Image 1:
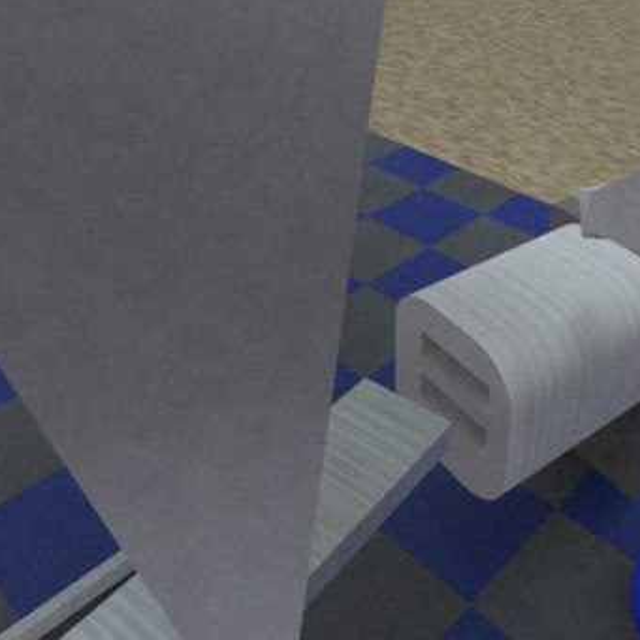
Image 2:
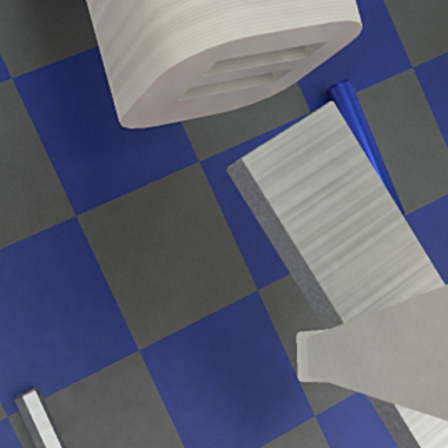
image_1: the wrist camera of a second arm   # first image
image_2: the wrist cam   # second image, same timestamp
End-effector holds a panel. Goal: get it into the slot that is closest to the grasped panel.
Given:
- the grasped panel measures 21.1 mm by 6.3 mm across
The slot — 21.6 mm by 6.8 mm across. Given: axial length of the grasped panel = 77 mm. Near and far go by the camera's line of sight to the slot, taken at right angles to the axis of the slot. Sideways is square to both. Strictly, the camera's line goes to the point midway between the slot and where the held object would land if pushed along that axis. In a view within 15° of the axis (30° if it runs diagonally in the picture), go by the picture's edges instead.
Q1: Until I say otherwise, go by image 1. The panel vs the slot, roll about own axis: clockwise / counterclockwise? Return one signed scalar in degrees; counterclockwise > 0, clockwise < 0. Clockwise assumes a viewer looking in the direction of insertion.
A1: 1

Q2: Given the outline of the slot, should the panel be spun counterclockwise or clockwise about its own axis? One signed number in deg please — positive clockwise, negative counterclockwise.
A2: 1

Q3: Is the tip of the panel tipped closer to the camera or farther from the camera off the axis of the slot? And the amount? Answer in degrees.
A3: farther, 13°

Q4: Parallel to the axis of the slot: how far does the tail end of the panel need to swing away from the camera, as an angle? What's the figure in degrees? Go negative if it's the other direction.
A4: 13

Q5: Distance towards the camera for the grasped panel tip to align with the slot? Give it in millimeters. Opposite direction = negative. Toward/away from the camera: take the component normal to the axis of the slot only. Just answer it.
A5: 1.9

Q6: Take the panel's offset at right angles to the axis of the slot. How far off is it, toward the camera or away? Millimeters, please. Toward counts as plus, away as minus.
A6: -1.9 mm

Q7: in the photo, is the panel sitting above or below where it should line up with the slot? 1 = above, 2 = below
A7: 2

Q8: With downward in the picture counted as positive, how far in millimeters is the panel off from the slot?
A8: +2.6 mm
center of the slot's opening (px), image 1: [453, 370]
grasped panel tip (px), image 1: [407, 411]
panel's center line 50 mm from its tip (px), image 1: [213, 600]
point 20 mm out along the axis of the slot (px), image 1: [373, 413]
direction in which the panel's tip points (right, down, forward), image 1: [0.57, -0.36, 0.74]
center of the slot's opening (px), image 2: [264, 59]
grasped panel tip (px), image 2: [278, 134]
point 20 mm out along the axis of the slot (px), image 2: [295, 172]
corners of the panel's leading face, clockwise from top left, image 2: [225, 169], [241, 157], [332, 100], [313, 113]
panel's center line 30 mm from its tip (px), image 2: [367, 279]
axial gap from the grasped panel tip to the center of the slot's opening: 12.5 mm
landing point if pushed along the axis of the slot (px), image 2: [260, 65]
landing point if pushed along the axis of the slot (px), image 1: [455, 384]
